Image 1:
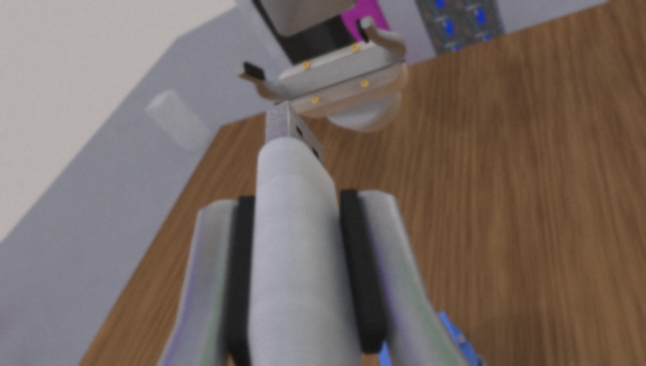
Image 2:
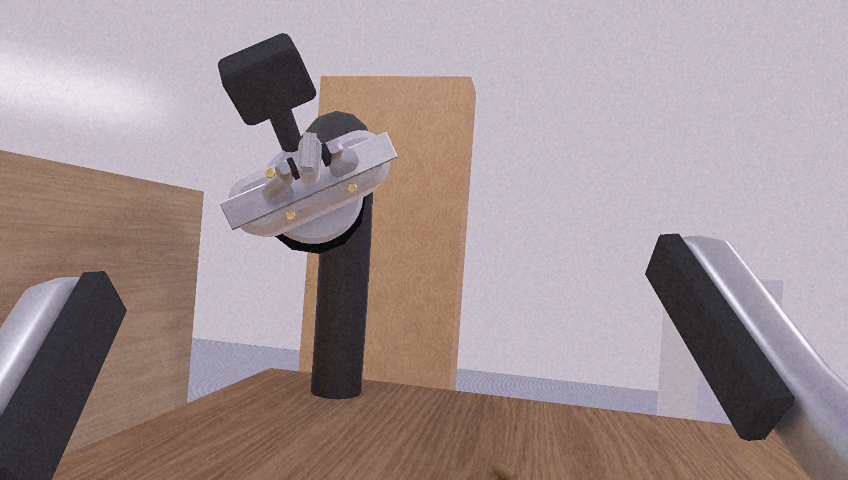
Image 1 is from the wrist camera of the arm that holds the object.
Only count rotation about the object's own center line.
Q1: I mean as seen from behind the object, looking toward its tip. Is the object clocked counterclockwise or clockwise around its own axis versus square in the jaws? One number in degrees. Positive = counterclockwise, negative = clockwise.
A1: +29
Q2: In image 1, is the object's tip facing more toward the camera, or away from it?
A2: away
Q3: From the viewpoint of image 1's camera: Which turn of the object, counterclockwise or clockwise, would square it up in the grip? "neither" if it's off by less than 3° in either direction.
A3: clockwise
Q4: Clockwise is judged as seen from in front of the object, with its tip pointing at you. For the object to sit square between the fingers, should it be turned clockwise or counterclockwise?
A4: counterclockwise
